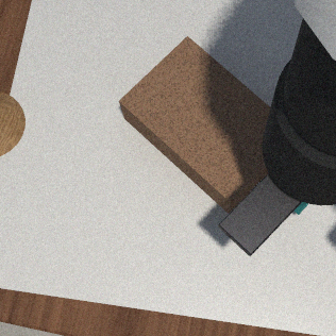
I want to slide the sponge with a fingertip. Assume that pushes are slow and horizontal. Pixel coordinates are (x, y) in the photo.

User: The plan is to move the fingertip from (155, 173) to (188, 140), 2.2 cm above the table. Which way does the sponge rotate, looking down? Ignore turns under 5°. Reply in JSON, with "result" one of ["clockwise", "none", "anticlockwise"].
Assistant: {"result": "none"}
